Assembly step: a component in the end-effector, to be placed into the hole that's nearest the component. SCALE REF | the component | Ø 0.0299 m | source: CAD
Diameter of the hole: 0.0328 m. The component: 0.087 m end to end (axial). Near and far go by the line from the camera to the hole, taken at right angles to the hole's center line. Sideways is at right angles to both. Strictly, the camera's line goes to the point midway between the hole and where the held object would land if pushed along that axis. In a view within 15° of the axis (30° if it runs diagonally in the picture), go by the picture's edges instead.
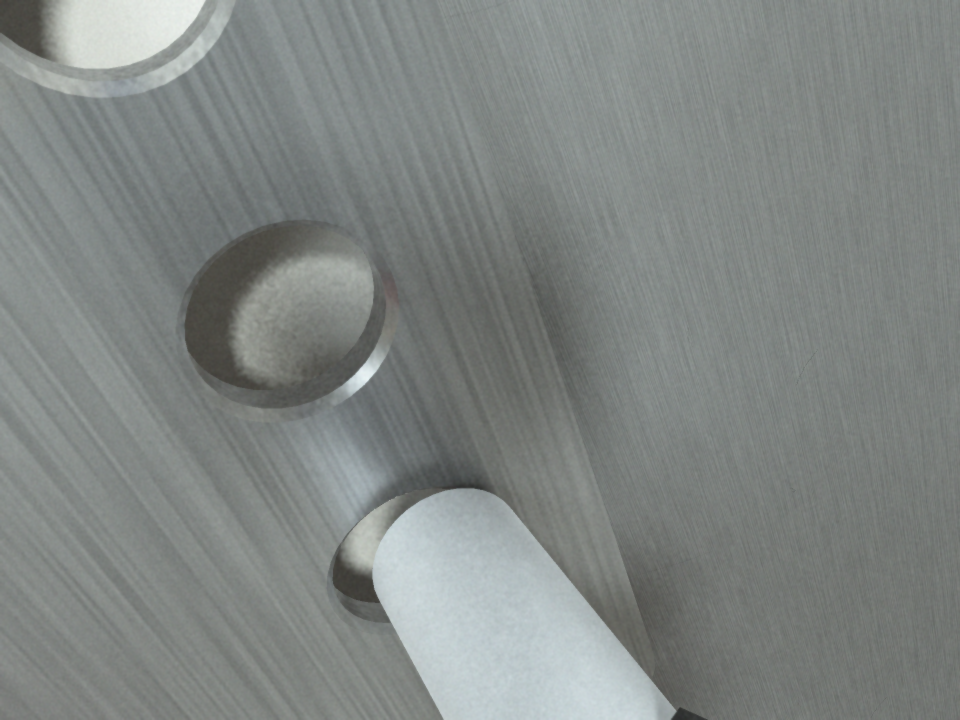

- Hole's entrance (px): [416, 563]
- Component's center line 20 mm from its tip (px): [486, 614]

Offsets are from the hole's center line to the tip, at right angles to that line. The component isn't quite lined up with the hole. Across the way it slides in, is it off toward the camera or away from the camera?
toward

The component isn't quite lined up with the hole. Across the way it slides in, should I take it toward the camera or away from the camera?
away
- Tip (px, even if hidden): [444, 551]
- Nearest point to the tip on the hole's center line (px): [424, 576]

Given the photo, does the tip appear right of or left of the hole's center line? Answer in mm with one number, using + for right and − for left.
5.6

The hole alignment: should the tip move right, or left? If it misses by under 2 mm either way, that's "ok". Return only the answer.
Left
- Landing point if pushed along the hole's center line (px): [436, 538]

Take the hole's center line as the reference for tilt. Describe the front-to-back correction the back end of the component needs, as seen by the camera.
Leaning away from the camera

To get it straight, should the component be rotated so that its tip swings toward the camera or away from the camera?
Toward the camera
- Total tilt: 6°
